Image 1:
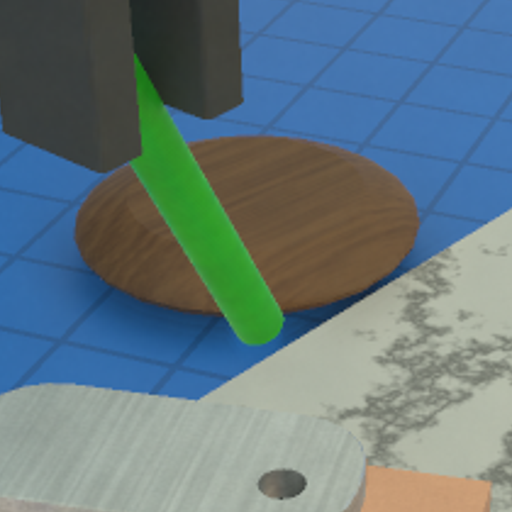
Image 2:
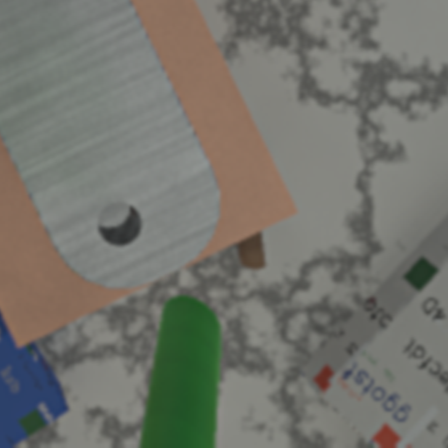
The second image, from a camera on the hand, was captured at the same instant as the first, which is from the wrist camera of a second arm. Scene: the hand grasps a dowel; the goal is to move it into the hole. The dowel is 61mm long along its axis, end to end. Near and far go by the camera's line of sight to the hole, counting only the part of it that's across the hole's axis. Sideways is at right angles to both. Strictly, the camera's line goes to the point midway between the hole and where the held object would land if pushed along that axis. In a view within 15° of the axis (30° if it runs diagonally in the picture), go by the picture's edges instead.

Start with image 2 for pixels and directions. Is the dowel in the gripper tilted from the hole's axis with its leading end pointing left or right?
right
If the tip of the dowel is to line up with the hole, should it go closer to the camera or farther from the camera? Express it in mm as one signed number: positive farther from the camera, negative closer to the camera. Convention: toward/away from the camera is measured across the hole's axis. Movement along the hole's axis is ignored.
2.7
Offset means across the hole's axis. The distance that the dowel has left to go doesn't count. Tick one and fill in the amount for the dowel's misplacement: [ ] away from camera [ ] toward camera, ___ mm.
Toward camera, 2.7 mm
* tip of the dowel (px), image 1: (259, 323)
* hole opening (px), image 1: (282, 483)
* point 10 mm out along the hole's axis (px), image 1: (280, 433)
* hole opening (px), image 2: (119, 224)
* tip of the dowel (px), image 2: (191, 323)
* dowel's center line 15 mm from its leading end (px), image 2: (181, 408)
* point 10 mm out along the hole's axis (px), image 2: (140, 259)
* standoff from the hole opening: 29.1 mm
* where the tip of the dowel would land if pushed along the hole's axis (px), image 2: (118, 206)
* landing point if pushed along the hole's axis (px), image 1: (267, 476)
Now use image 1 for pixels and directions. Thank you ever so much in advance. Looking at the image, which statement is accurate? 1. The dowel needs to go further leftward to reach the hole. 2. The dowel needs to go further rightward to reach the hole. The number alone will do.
2
